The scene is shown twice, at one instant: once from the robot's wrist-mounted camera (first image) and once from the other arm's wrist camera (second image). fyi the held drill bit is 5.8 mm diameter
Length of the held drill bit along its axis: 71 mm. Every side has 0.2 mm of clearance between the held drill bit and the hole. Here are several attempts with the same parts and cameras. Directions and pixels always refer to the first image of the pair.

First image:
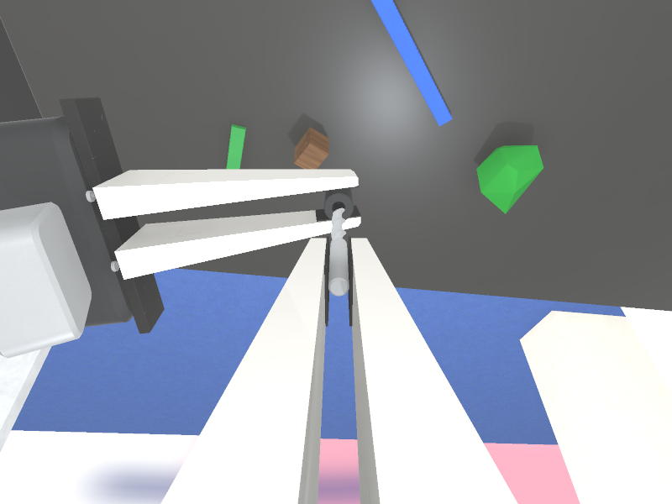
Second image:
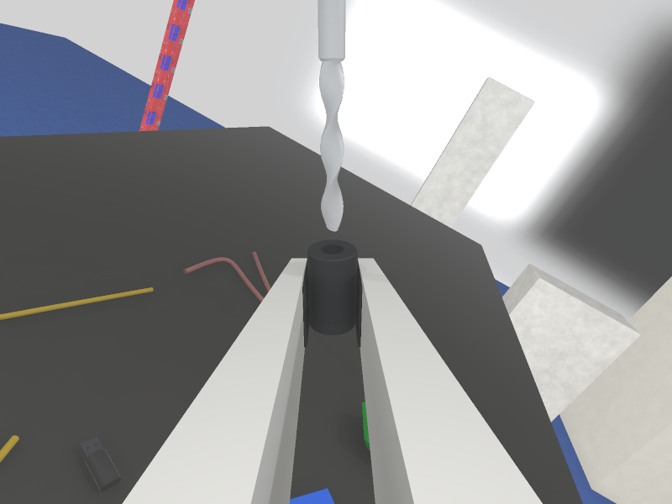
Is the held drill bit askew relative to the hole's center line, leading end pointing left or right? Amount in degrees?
0.0°

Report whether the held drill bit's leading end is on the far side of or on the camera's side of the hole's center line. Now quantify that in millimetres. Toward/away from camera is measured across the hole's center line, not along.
0.1 mm to the camera's side

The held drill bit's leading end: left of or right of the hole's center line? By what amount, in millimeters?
0.0 mm

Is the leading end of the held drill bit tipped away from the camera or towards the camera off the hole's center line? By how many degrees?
0.1° away
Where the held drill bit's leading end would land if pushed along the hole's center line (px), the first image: (338, 207)
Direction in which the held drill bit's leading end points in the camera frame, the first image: [0.01, -0.40, 0.92]

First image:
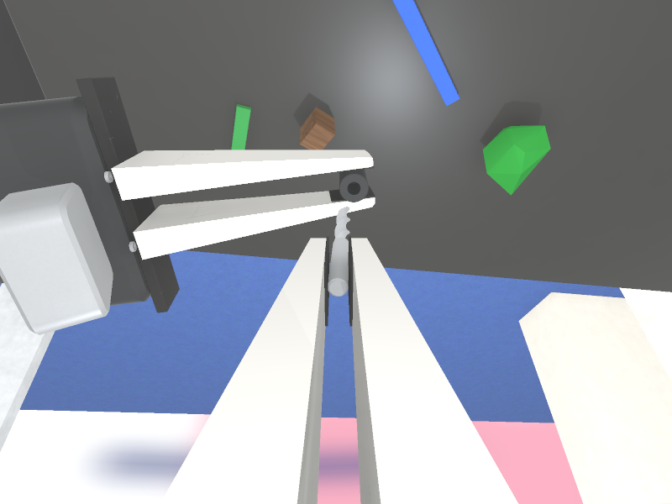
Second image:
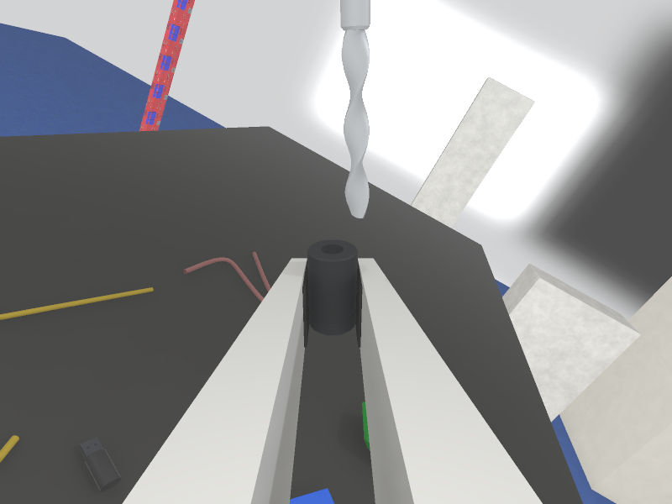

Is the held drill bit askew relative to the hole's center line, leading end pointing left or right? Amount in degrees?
2.0° right

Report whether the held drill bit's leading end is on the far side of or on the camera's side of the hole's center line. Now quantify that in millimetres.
6.1 mm to the far side

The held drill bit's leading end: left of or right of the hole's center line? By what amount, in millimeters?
5.3 mm left

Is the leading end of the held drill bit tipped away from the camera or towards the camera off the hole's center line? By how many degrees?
2.2° away
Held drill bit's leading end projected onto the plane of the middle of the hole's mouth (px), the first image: (343, 202)
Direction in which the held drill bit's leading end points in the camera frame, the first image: [0.05, -0.41, 0.91]

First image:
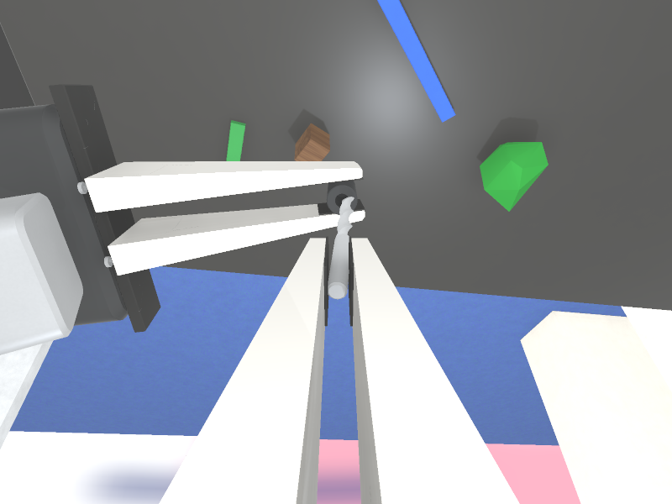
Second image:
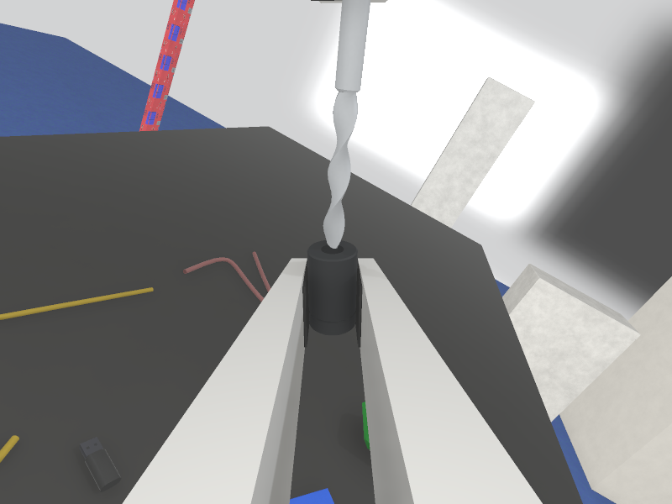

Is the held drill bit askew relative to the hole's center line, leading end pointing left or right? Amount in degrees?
4.0° right

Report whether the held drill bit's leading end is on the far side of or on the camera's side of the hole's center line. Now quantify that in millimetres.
0.2 mm to the camera's side

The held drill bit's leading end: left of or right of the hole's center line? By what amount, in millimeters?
2.6 mm right

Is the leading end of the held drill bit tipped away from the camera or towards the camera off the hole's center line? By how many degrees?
5.2° towards
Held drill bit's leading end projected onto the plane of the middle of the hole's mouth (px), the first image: (347, 199)
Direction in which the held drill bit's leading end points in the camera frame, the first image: [0.08, -0.48, 0.87]

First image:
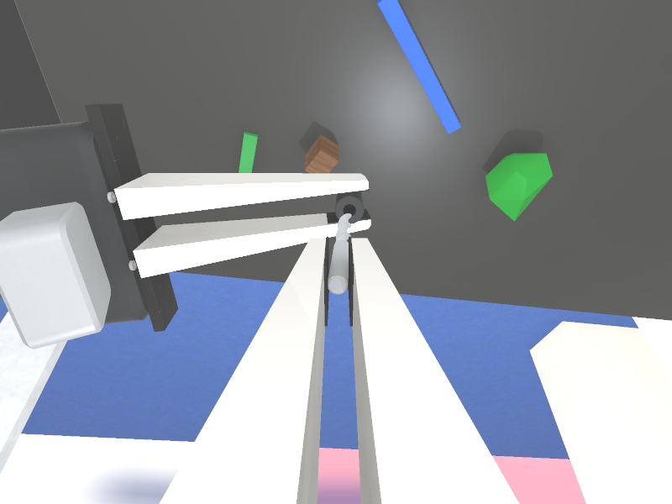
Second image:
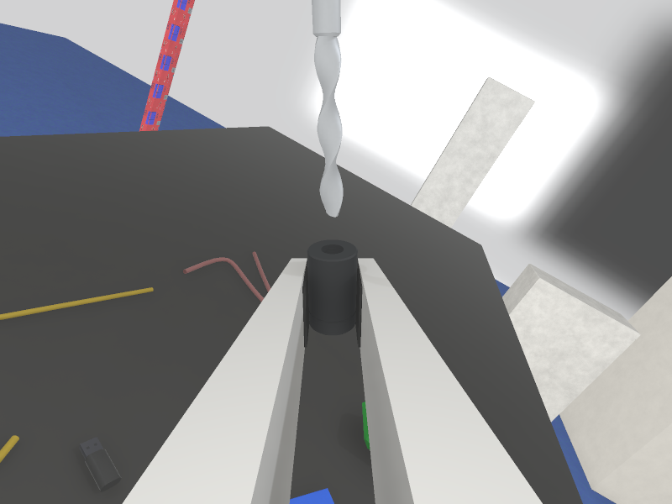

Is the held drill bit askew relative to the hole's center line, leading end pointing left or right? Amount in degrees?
1.5° right

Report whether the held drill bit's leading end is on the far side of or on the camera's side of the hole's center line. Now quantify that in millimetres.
0.0 mm

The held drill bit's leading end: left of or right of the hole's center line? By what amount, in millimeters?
1.7 mm left

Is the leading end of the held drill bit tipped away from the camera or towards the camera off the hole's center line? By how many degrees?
1.4° away
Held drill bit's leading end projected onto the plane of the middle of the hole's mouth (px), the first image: (345, 210)
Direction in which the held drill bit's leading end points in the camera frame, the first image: [0.06, -0.36, 0.93]

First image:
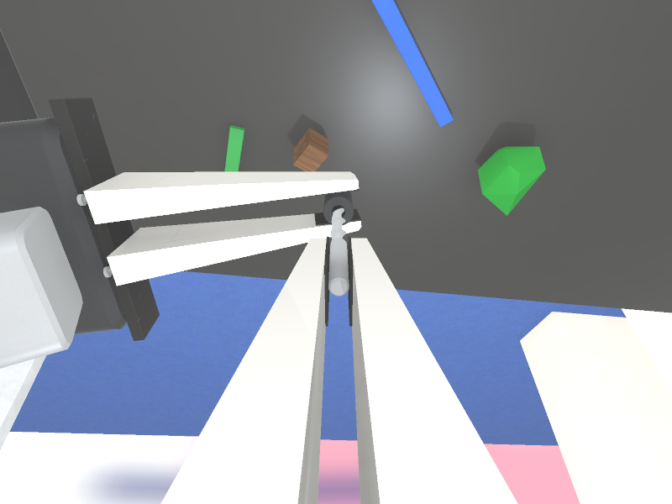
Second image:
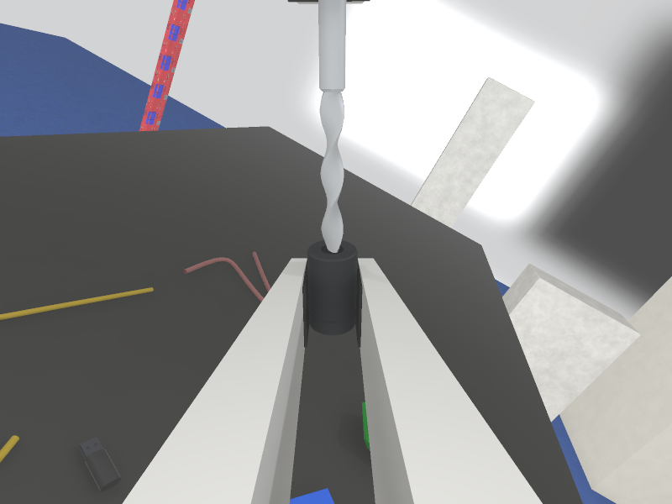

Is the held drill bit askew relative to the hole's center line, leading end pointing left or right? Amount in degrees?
0.0°

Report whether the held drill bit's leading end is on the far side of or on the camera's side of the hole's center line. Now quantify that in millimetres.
0.0 mm

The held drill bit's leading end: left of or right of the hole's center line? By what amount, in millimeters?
0.0 mm

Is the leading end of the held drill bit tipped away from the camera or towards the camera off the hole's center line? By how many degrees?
0.0°
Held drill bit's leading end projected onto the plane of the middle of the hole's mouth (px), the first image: (338, 211)
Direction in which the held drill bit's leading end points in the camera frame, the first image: [0.01, -0.40, 0.92]
